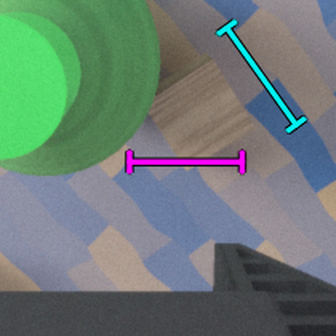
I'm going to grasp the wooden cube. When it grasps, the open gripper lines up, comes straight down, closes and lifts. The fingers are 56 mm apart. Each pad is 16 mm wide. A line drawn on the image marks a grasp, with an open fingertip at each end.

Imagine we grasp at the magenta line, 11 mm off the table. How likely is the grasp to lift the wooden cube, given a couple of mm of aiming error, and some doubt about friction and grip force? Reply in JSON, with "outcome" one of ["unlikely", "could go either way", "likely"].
{"outcome": "unlikely"}
